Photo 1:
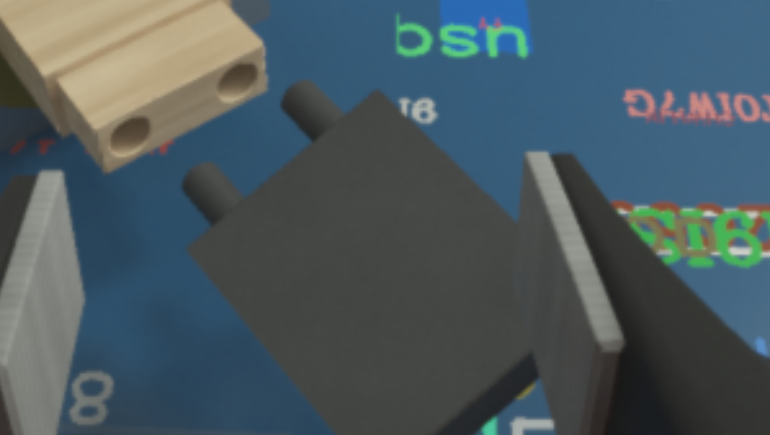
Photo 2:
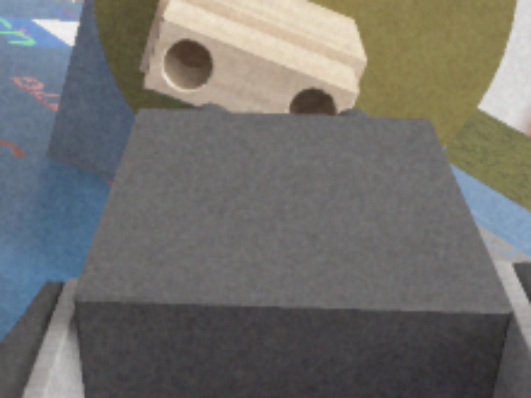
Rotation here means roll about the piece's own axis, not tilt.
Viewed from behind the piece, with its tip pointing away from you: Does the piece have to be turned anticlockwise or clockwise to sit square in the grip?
anticlockwise
